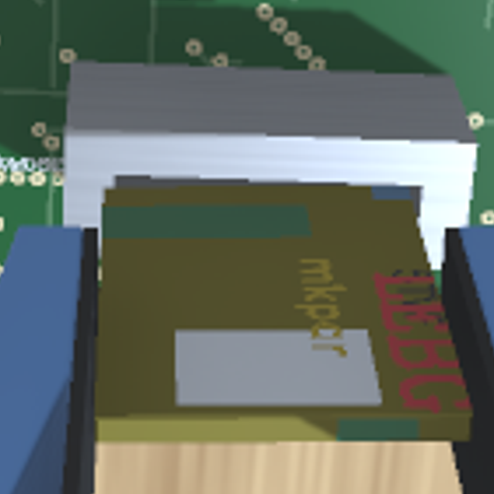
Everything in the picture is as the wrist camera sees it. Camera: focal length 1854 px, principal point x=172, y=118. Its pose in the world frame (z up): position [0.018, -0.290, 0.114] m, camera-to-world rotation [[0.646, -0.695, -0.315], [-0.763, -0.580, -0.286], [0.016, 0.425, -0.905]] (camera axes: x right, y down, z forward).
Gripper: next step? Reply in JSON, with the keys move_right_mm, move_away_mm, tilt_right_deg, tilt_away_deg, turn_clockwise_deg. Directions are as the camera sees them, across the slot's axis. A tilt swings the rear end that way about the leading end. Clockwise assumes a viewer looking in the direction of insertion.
{"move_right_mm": 0.9, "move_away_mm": 4.0, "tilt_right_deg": 0, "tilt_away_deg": 0, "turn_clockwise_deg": 3}
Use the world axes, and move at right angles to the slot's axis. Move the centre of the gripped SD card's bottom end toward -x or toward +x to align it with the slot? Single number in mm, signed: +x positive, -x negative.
-2.0
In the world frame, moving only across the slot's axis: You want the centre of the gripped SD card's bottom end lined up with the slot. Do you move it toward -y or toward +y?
-y
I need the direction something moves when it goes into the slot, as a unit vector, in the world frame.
[0.00, 0.00, -1.00]
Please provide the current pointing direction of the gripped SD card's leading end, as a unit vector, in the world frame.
[0.00, 0.00, -1.00]
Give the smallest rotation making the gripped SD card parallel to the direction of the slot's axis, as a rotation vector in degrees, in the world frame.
[0, 0, 0]
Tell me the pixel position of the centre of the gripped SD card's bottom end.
x=255, y=196
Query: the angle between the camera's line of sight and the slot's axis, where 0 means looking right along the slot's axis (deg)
28
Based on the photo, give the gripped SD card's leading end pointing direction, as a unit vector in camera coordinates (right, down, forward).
[-0.02, -0.43, 0.90]
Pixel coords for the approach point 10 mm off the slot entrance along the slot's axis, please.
x=275, y=260
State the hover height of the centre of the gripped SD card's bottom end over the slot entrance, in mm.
6.7
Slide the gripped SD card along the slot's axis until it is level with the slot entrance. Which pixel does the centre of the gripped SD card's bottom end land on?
x=250, y=159
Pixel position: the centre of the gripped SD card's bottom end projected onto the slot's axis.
x=272, y=239
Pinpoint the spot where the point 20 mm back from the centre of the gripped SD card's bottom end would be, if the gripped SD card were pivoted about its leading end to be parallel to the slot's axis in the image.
x=271, y=330
